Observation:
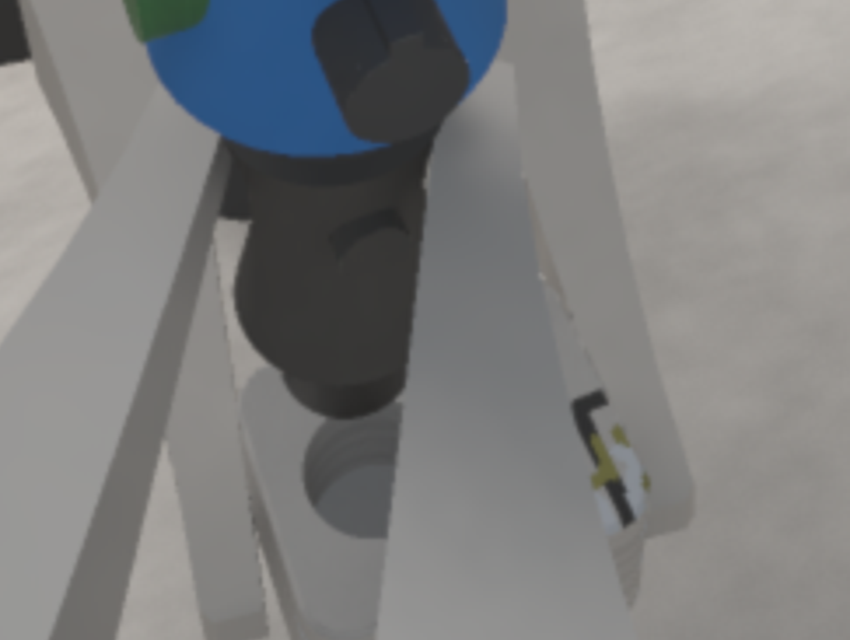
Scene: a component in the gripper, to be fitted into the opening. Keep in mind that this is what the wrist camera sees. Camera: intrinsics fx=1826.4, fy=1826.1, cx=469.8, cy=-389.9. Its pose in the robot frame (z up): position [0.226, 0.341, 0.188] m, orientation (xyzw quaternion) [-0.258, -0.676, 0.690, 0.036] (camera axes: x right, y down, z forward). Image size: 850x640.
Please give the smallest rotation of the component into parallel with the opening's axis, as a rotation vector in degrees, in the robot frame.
[1, 0, 0]
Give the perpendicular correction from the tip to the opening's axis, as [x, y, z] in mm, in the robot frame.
[0.3, 4.3, -3.3]
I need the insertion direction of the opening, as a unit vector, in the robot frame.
[0.00, -0.61, -0.79]
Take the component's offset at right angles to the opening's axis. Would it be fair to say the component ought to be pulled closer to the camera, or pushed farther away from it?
pulled
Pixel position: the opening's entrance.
(374, 466)
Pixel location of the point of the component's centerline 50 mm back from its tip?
(326, 12)
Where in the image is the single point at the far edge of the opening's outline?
(370, 399)
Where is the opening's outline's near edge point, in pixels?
(380, 538)
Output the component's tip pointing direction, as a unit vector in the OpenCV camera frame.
[-0.01, 0.80, 0.60]
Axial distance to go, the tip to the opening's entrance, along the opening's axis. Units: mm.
11.3 mm
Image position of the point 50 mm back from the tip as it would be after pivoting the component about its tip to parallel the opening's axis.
(322, 7)
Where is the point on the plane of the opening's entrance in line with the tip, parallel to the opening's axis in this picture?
(352, 420)
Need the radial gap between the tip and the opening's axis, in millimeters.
5.4 mm
